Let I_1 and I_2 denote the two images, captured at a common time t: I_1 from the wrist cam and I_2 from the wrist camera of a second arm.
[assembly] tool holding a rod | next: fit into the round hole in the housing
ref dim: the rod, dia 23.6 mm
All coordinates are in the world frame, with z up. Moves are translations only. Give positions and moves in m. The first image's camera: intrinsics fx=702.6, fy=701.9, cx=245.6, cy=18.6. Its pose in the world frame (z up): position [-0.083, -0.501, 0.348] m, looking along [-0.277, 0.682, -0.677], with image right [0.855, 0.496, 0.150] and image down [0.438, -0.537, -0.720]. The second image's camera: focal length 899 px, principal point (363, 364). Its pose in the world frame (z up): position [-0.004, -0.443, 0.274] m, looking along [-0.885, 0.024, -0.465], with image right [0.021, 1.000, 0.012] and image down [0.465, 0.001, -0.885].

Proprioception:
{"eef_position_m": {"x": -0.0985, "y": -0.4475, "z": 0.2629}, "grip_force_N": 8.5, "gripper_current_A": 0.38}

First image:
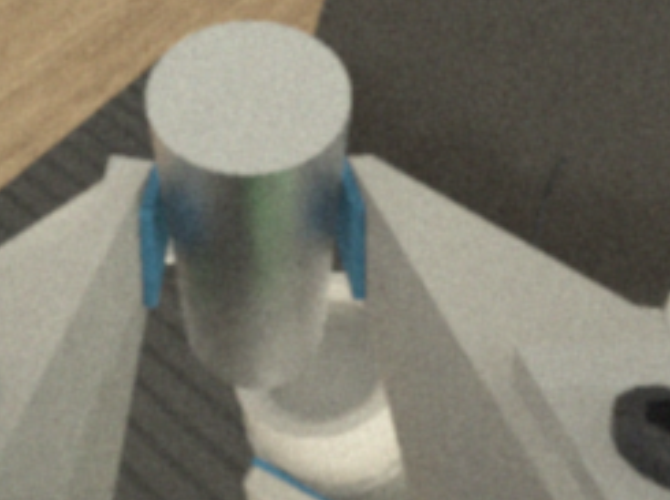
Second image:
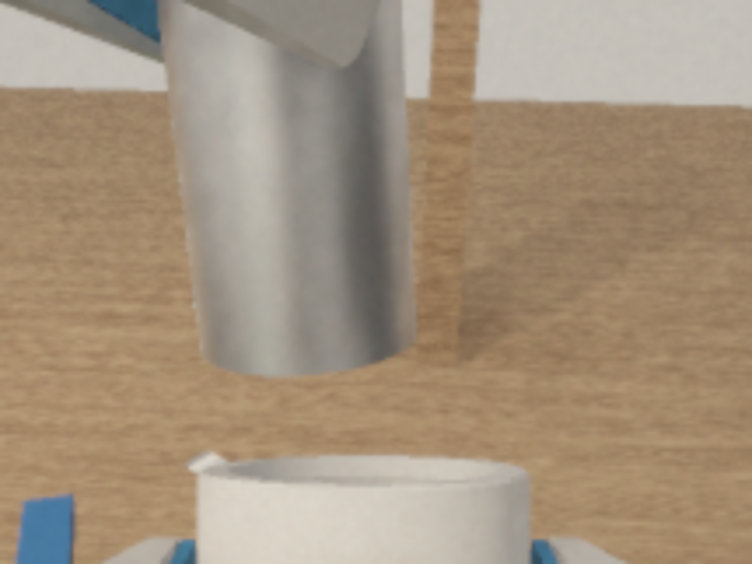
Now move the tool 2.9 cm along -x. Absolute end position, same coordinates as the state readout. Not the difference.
{"x": -0.1275, "y": -0.4475, "z": 0.2629}
